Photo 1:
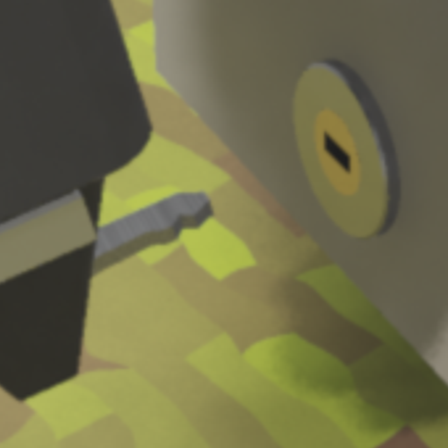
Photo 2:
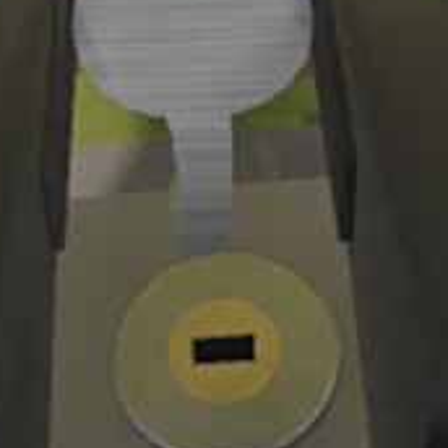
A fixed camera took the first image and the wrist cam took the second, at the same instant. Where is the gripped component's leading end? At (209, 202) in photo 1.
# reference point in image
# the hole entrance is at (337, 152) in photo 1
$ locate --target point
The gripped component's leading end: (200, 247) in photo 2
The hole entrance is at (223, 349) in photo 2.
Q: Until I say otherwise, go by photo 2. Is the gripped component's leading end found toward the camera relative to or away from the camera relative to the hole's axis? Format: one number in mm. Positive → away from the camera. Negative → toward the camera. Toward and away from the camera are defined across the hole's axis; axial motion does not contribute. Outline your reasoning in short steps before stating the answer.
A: Photo 2: tip at (200, 247), hole at (223, 349)
Photo 1: tip at (209, 202), hole at (337, 152)
Let g be the gap along the axis, d the offset away from photo 2's camera, and s the offset to the right in photo 2
s ≈ 0.3 mm
In photo 2 it looks 10.2 mm out along the axis: 0.45 g + 0.89 d = 10.2
In photo 1 it looks 18.3 mm out along the axis: 0.91 g + 0.2 d + 0.37 s = 18.3
Solving: g = 19.7 mm, d = 1.5 mm
So: +1.5
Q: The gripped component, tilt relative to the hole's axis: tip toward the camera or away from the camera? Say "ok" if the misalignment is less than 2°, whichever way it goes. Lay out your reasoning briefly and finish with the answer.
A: If it were straight, the gripped component would be seen about 31° from end-on
It's seen about 43° from end-on
Its rear end leans 43 - 31 = 12° away from the camera, so its tip points toward the camera
So: toward
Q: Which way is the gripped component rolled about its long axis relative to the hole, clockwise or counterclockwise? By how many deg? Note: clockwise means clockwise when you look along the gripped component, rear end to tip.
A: counterclockwise, 1°
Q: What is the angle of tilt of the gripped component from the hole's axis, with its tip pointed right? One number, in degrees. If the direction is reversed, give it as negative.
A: -8
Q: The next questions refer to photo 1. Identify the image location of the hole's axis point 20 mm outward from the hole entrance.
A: (207, 194)
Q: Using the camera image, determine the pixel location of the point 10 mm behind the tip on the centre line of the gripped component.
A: (141, 233)
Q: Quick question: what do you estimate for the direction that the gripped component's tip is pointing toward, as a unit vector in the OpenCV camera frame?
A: [0.90, -0.40, 0.16]
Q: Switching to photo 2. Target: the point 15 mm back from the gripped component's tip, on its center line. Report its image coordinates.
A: (196, 135)
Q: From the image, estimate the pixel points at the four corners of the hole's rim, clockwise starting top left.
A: (191, 337), (254, 333), (256, 361), (192, 365)
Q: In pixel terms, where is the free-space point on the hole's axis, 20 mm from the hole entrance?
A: (200, 259)
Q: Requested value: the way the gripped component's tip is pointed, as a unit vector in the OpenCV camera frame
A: [0.06, 0.78, 0.62]
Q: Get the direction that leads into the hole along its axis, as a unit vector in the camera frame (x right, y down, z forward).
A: [0.17, 0.61, 0.77]
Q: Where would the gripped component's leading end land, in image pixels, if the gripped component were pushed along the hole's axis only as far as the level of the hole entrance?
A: (223, 336)
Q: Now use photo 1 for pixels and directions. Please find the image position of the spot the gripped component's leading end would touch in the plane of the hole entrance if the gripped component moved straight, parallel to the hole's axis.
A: (336, 161)
